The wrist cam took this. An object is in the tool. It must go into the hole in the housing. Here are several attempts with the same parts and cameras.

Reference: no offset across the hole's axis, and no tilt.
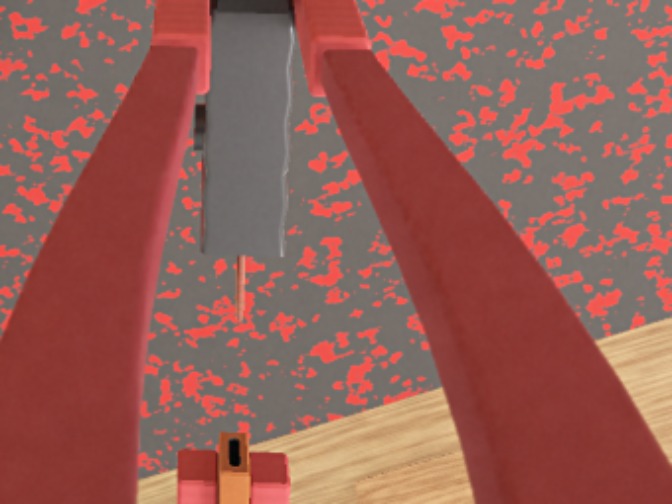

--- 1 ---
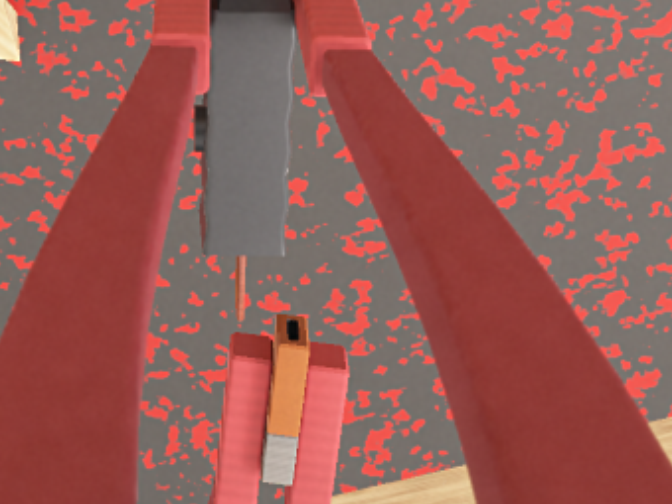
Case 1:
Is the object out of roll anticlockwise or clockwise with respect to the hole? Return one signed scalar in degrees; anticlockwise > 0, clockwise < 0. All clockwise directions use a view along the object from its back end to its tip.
6
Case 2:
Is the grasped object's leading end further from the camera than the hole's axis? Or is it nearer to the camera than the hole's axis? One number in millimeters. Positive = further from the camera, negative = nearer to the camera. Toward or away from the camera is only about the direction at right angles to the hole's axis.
-2.0
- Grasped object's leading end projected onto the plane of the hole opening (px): [237, 327]
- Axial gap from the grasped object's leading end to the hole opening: 2.9 mm

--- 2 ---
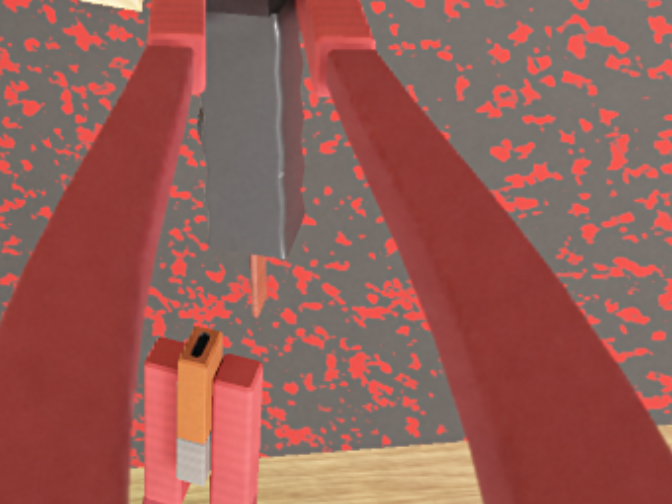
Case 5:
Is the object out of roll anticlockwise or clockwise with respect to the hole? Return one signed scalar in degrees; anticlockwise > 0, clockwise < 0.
-1
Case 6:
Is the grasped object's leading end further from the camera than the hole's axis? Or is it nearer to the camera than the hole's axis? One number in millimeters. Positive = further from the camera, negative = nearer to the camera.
-2.4
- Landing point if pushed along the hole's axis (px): [257, 358]
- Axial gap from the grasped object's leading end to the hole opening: 9.7 mm

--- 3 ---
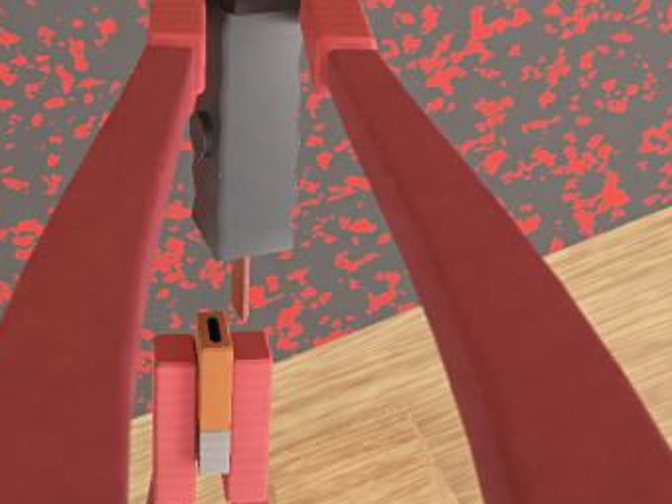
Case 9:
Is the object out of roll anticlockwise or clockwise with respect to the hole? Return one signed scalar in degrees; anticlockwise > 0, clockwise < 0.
12
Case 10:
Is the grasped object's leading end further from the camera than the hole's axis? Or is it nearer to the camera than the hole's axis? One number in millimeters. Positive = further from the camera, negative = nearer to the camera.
0.6
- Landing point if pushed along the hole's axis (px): [238, 328]
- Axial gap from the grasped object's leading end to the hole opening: 3.3 mm

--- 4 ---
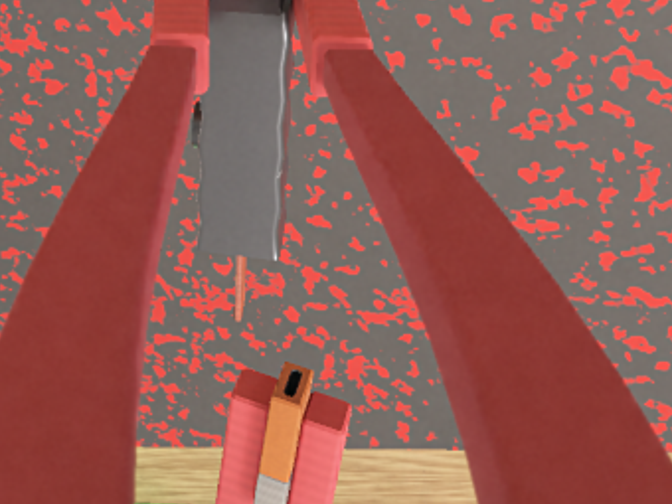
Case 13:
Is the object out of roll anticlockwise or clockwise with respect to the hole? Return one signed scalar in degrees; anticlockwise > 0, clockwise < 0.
9
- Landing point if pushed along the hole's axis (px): [230, 372]
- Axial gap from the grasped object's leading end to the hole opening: 11.9 mm

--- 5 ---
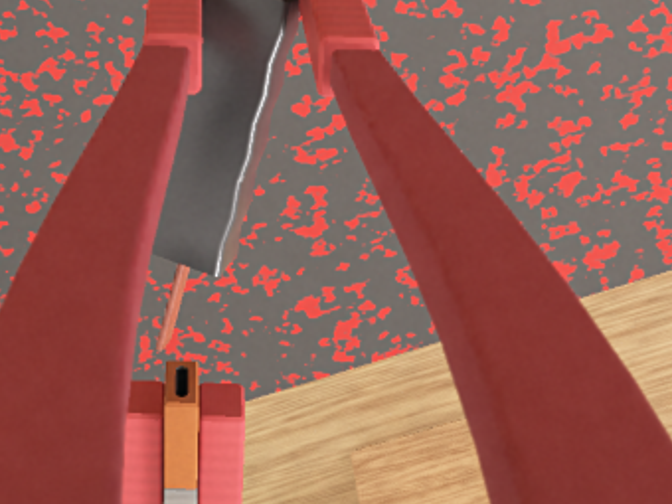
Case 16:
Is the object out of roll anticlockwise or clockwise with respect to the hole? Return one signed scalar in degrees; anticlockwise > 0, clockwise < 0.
-17
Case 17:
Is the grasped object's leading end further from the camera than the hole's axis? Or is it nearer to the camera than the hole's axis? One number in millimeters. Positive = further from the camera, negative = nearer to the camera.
0.3
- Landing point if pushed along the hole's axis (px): [162, 379]
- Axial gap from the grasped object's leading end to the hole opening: 6.2 mm

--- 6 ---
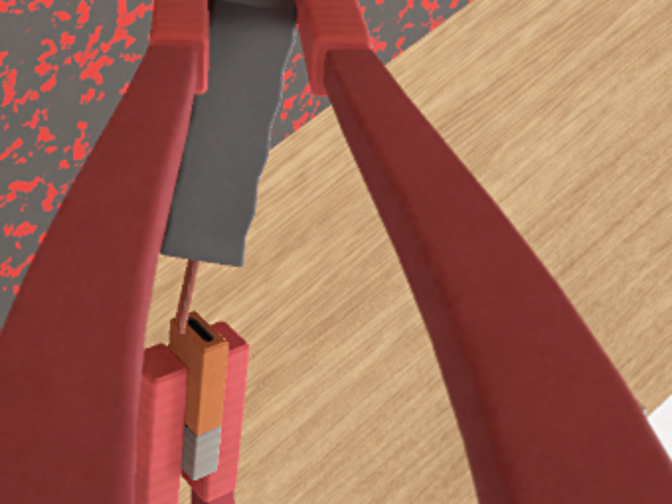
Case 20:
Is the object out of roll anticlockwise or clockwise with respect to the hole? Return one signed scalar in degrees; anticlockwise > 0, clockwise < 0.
-31
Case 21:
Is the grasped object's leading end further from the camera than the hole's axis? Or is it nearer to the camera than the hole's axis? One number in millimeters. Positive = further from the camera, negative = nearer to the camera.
-3.1
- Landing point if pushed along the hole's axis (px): [178, 340]
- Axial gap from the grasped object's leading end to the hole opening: 2.8 mm

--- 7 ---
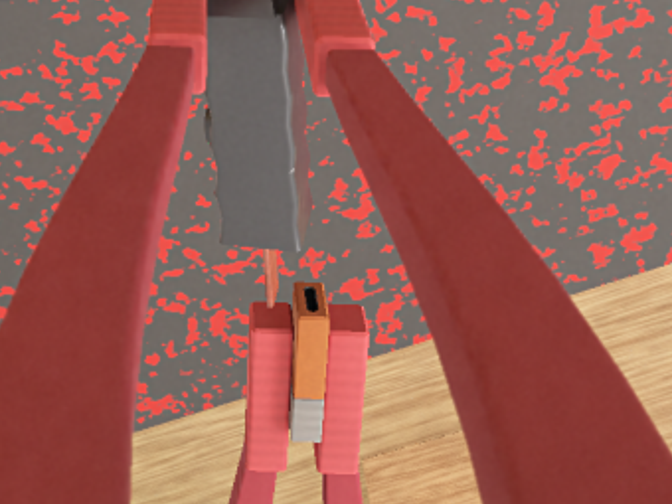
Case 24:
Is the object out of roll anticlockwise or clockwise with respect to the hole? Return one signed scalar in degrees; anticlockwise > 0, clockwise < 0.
-14
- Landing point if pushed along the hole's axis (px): [272, 298]
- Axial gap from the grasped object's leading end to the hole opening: 0.4 mm
